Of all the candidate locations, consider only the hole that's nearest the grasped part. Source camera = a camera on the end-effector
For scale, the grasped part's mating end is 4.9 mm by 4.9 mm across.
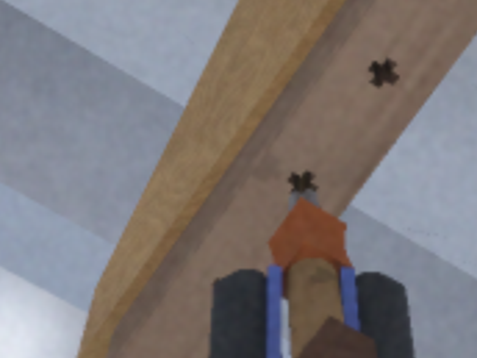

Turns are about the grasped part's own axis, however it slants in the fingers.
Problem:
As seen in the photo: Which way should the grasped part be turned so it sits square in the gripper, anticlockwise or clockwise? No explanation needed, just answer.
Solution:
anticlockwise

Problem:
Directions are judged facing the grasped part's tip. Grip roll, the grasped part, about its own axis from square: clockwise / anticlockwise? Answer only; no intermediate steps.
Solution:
anticlockwise

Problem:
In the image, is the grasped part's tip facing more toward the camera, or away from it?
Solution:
away
